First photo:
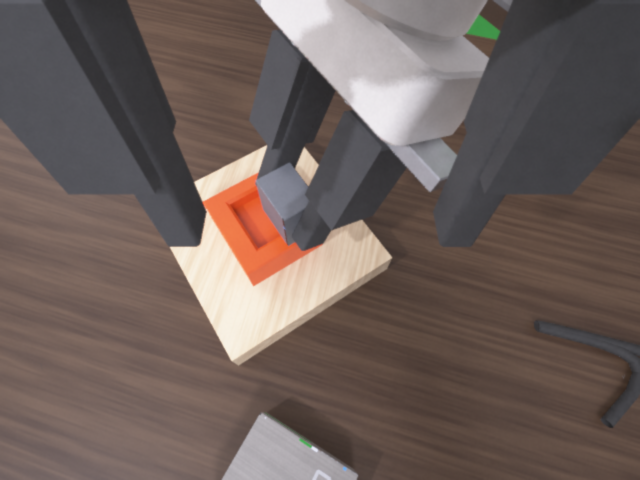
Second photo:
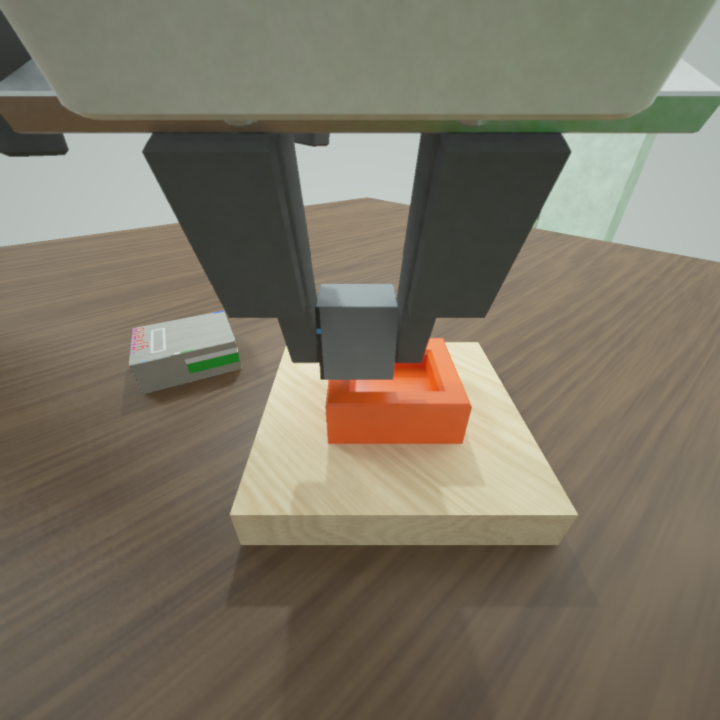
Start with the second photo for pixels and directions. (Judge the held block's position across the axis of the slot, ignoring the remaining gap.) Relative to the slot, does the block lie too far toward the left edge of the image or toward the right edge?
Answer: It lies too far toward the left edge.
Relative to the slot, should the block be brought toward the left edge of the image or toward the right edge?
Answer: It should be brought toward the right edge.
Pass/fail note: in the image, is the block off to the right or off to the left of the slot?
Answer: Off to the left
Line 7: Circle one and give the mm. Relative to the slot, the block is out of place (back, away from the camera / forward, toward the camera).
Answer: Forward, toward the camera, 10.4 mm
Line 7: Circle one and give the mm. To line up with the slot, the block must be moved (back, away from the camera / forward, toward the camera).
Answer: Back, away from the camera, 10.4 mm
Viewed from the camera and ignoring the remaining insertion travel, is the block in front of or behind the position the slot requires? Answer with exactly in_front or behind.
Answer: in_front
